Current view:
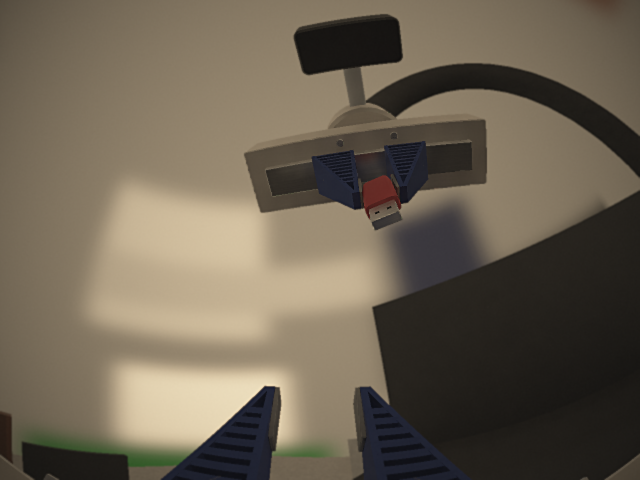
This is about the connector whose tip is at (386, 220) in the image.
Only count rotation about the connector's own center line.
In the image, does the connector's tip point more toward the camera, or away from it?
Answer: Toward
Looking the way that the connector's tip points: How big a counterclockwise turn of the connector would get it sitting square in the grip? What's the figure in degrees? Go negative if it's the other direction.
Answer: 16
